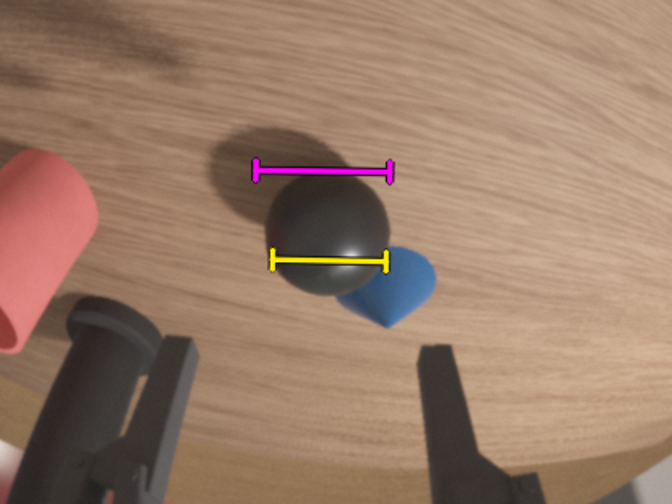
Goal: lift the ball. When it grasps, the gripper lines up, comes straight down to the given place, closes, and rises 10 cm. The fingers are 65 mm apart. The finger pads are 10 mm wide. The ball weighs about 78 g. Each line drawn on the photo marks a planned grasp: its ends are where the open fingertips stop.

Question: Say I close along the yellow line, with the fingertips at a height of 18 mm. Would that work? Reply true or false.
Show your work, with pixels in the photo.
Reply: Open fingertips: [272, 259] and [386, 261]
Way in: clear.
The fingers overlap it by 32 mm from their tips.
They only catch its edge, so the first finger pushes it aside.
Answer: false
